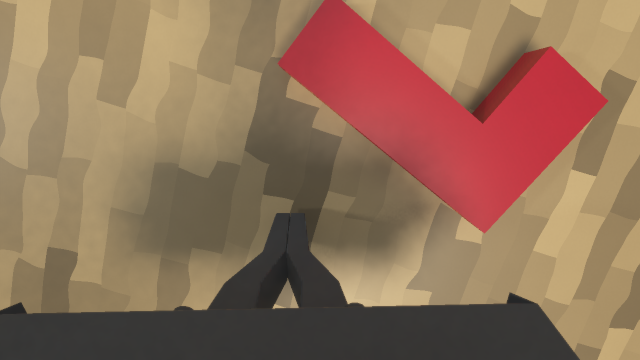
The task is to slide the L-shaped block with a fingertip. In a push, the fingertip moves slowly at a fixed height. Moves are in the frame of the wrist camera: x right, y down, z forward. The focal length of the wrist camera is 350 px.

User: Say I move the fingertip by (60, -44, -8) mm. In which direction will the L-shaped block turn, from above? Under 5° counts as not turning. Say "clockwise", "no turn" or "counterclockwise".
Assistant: no turn
